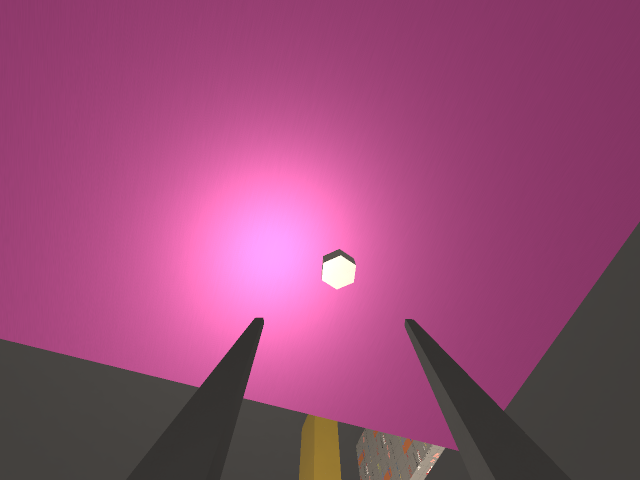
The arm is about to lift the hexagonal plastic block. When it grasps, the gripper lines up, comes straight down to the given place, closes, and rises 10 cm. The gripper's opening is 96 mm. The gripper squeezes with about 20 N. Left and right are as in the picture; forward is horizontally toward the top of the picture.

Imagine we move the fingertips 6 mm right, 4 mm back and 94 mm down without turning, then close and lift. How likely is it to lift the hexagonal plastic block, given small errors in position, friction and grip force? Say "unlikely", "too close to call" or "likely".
likely
